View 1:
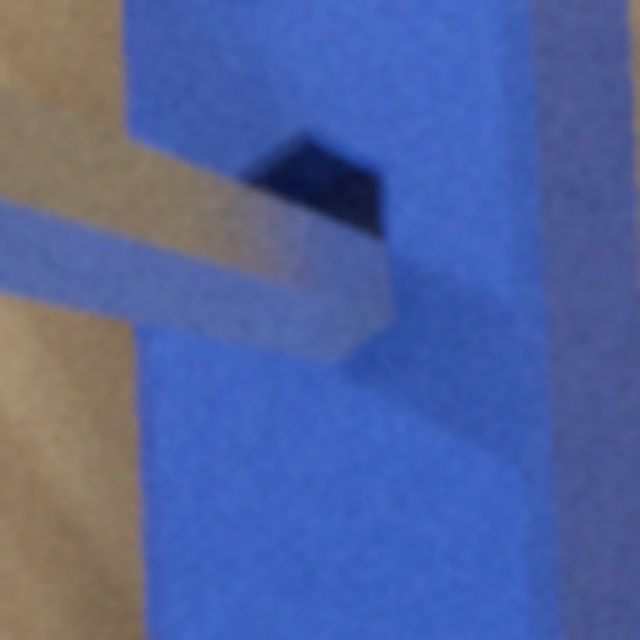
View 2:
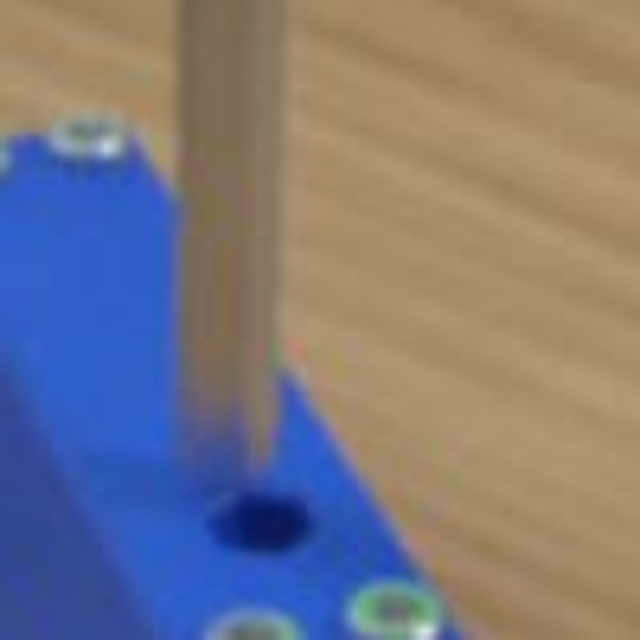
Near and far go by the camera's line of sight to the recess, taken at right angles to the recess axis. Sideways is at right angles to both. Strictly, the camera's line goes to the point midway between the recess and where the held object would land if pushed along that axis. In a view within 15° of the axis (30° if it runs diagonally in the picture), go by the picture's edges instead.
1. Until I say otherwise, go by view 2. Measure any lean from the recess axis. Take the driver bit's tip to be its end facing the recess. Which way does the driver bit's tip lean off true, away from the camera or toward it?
Toward

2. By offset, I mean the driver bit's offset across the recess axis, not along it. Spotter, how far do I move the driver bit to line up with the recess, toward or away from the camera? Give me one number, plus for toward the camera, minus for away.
+3 mm

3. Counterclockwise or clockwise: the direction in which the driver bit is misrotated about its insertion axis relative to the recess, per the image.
counterclockwise

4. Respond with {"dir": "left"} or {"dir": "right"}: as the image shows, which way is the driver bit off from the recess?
{"dir": "left"}
